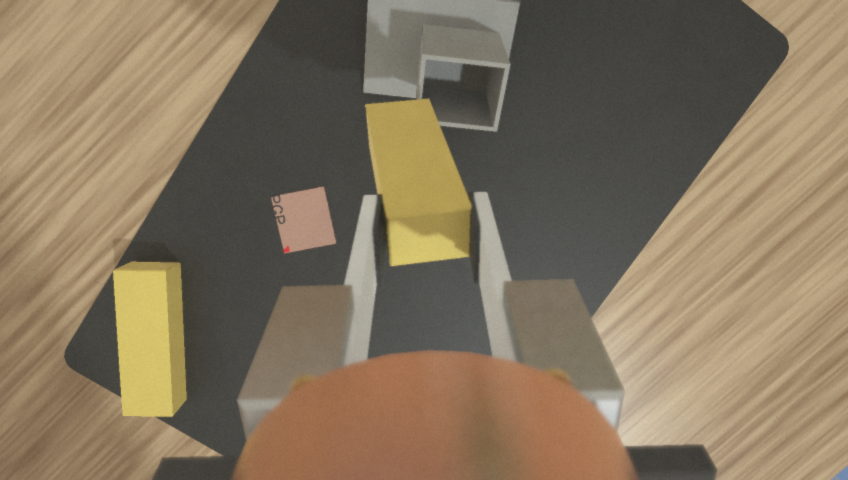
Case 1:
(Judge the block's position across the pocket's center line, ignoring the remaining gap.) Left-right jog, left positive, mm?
-25.5 mm
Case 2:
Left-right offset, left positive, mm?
25.5 mm
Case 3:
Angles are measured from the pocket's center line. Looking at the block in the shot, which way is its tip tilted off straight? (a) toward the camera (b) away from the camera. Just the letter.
a
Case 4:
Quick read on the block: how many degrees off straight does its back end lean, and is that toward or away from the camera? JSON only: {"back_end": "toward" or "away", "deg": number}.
{"back_end": "away", "deg": 3}
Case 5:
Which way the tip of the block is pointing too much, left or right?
It points too much to the left.
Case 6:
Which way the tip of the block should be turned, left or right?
It should be turned to the right.
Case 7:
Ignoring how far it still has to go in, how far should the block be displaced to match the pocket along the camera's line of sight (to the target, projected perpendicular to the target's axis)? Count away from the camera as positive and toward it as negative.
-6.9 mm
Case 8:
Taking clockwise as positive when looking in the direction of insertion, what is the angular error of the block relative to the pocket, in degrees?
-8°
